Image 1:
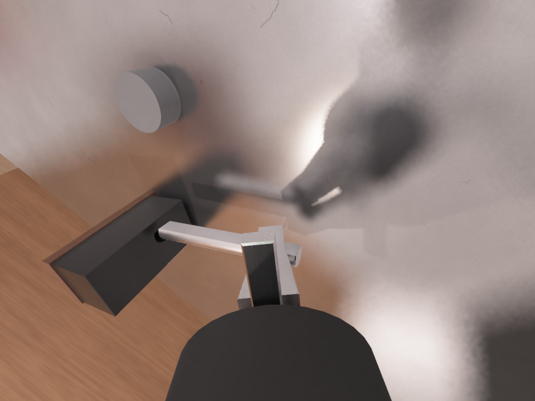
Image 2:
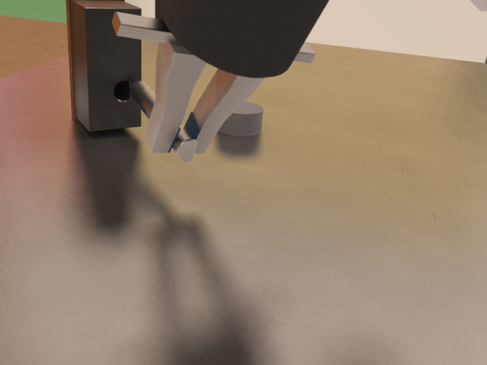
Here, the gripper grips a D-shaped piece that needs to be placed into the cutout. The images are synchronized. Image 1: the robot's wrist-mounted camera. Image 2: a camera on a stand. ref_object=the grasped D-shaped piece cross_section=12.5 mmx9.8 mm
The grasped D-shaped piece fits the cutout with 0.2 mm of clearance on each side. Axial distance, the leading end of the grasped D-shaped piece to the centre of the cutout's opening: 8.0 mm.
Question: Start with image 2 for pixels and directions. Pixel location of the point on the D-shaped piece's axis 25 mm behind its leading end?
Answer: x=150, y=104
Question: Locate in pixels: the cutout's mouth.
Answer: x=124, y=91
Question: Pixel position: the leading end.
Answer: x=138, y=90
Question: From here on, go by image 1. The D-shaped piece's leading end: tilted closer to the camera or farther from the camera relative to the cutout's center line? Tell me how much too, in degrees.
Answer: 6° closer
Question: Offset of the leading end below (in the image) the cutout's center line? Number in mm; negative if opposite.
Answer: -2.7
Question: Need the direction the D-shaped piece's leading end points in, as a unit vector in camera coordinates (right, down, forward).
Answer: [-0.93, -0.12, 0.34]
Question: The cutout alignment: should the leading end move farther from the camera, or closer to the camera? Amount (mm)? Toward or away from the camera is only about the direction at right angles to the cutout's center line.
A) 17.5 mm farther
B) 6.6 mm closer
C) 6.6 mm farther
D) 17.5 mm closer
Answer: C
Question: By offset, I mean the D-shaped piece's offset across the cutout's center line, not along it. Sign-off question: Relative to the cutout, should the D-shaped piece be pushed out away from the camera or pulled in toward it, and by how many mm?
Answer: Out away from the camera, 6.6 mm
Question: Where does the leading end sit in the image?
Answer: x=165, y=229
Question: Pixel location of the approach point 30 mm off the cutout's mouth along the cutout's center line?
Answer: x=196, y=239
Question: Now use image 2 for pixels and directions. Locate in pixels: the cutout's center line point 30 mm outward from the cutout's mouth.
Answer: x=140, y=104
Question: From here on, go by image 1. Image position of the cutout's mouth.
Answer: x=163, y=233
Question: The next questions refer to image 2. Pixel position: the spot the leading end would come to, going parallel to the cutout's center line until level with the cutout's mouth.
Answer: x=134, y=86
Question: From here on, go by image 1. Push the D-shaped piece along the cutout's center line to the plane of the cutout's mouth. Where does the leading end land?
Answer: x=156, y=227
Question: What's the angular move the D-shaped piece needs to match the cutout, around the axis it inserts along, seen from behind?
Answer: 8 degrees counterclockwise
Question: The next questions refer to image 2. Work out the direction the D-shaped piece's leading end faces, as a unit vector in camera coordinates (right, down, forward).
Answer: [-0.43, -0.47, 0.77]
